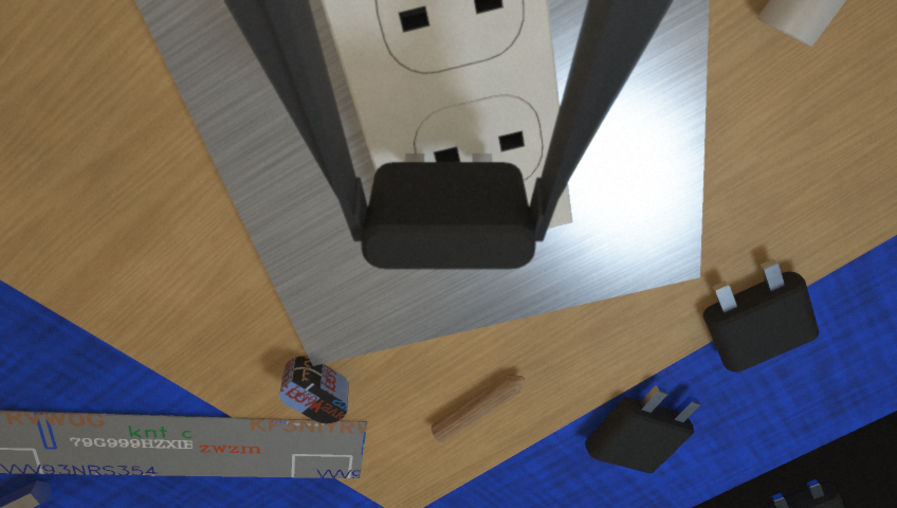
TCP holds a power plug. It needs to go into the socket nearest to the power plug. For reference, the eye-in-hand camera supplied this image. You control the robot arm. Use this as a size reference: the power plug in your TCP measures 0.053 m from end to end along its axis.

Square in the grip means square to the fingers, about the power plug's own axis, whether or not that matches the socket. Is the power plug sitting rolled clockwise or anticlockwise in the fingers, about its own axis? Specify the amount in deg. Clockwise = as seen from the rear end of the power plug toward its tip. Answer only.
0 degrees
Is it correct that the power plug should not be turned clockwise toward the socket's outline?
Yes
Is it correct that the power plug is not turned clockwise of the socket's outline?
No
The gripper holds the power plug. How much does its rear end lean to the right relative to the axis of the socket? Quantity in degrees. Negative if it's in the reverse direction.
-6
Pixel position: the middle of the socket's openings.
(479, 149)
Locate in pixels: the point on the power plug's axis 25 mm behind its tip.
(448, 196)
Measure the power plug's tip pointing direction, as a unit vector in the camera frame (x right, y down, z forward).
[0.00, -0.58, 0.82]
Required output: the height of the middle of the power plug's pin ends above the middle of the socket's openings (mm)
1.5
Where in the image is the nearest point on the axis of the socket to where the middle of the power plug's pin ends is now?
(479, 151)
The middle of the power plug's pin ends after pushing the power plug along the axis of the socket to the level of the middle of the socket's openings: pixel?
(448, 156)
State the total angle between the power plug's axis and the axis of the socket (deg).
6
